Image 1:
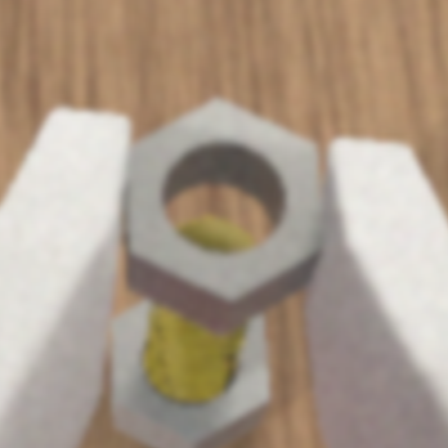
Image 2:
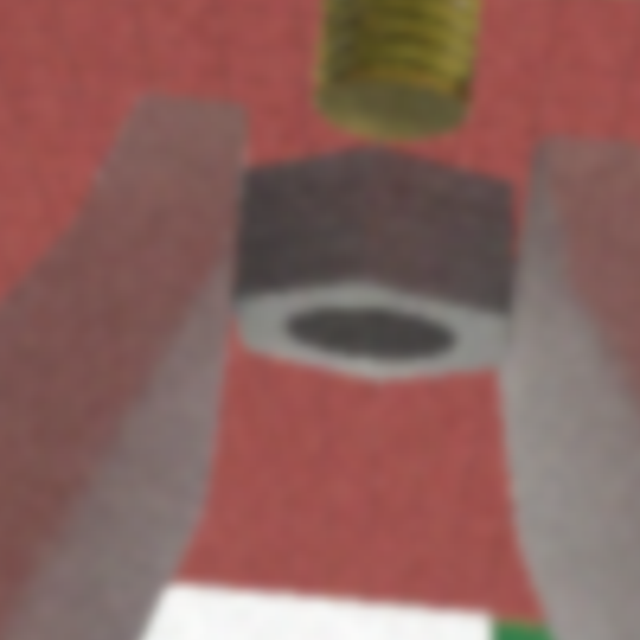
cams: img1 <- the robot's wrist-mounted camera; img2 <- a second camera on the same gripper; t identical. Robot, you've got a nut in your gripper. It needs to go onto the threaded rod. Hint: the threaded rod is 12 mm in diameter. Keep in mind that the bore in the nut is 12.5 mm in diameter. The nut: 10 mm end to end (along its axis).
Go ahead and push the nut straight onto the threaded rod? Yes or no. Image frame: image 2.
Yes. It's lined up and straight, so slide it straight on.
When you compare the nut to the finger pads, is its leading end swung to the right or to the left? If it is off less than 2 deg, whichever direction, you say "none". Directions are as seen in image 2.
none
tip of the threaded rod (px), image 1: (210, 264)
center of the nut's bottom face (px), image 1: (215, 238)
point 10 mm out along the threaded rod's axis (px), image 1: (218, 226)
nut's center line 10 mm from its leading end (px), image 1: (224, 197)
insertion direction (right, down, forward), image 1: [-0.01, 0.39, 0.92]
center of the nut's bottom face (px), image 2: (382, 200)
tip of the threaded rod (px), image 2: (391, 112)
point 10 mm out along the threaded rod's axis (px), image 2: (379, 240)
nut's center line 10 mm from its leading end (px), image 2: (370, 331)
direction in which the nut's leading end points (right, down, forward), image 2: [0.11, -0.95, 0.30]
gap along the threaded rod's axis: 7 mm
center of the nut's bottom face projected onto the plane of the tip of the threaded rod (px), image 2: (391, 112)
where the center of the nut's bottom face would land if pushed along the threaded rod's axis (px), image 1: (210, 264)
